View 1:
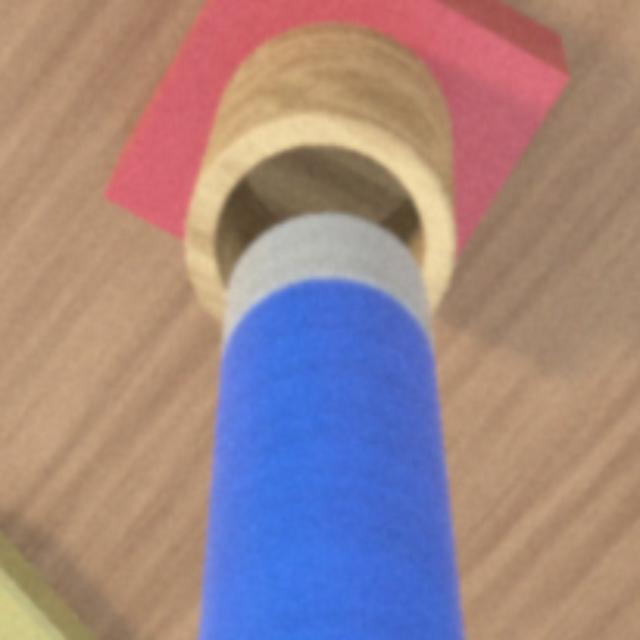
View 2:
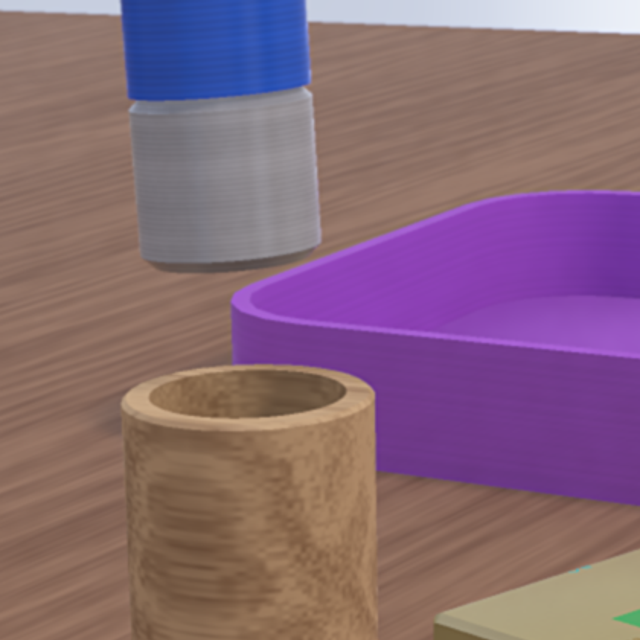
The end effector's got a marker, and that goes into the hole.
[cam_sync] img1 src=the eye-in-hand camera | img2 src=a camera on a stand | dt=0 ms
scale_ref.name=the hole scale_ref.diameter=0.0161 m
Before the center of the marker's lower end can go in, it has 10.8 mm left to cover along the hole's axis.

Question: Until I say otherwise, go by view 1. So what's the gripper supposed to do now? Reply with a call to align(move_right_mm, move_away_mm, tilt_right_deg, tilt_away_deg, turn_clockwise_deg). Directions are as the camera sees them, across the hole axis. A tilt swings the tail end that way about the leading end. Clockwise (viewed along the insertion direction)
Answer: align(-1.0, -0.9, -3, -3, 0)
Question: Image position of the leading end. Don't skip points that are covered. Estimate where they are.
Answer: (327, 303)
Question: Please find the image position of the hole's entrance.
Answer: (319, 246)
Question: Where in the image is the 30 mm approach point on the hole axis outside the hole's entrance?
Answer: (302, 382)
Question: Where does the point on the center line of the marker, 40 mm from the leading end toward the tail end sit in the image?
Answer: (330, 555)
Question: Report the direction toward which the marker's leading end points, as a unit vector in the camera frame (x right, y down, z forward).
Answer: [0.03, -0.40, 0.92]
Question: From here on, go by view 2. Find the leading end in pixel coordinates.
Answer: (231, 260)
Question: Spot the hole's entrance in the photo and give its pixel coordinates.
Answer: (247, 393)
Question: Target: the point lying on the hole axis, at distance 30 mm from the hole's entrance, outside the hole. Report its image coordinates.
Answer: (236, 18)
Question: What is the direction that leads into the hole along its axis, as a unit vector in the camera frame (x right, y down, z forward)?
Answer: [0.05, 0.95, 0.31]
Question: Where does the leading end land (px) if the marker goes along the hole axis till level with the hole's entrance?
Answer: (235, 390)
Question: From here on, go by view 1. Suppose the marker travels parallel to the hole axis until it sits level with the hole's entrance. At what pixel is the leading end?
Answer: (331, 258)
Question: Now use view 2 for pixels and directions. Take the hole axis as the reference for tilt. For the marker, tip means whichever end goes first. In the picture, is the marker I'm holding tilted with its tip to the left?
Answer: No
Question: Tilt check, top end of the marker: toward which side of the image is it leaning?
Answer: Left
